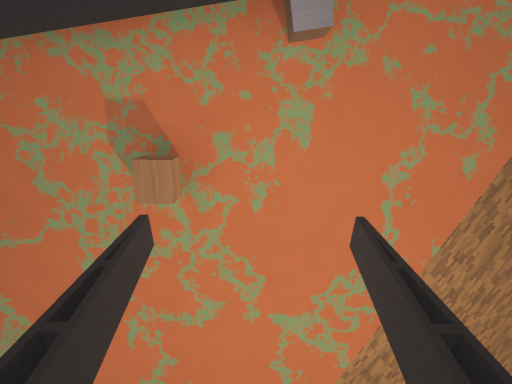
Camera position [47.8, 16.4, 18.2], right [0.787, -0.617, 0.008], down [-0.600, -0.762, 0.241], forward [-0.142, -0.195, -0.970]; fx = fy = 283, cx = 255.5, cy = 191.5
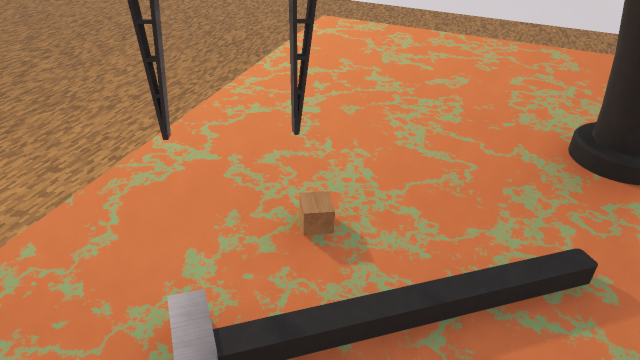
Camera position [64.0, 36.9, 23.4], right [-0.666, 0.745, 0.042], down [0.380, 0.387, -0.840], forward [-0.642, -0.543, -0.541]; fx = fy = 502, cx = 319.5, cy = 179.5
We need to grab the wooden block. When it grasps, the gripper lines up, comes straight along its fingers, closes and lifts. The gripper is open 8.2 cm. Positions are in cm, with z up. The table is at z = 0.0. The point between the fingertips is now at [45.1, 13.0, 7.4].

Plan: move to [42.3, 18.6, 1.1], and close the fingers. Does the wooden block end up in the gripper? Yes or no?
Yes

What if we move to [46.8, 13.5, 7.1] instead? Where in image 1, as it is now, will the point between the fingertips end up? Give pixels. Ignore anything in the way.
[279, 194]

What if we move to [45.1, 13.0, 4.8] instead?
[252, 211]

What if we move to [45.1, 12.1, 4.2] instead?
[262, 220]

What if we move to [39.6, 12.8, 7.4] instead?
[156, 308]
